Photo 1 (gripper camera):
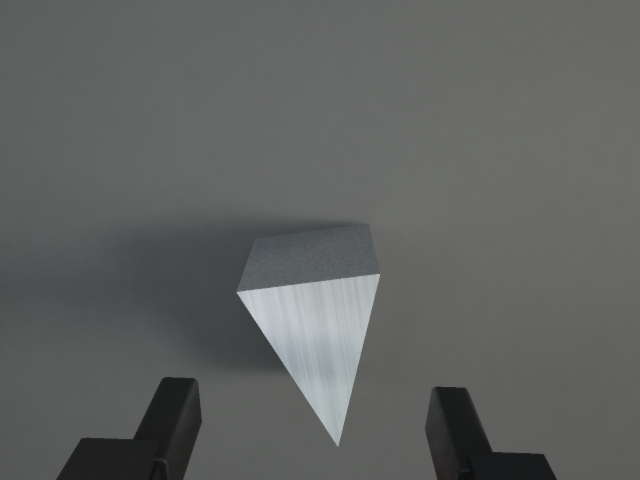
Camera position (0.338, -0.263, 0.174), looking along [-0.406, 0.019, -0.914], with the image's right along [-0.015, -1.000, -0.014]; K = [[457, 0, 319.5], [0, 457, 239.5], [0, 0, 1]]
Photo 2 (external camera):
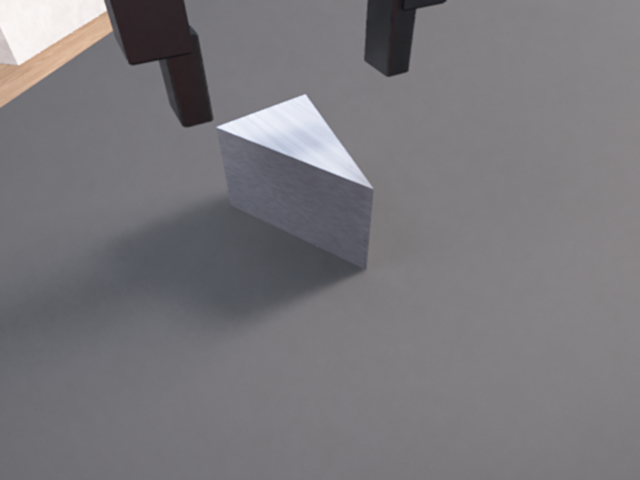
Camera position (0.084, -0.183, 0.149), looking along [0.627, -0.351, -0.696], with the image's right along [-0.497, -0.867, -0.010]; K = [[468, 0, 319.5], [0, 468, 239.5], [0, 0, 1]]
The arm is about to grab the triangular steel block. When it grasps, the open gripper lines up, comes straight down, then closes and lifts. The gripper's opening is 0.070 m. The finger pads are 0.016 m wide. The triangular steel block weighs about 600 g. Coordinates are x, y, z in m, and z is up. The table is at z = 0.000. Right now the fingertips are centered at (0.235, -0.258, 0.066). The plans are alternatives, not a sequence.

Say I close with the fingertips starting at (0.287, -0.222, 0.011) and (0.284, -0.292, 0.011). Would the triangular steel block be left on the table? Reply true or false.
true

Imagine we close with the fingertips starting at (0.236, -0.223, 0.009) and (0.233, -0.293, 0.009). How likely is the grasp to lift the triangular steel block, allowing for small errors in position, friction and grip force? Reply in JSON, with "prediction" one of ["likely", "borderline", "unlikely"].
{"prediction": "likely"}

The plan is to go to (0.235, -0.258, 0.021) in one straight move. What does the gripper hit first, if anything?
Nothing
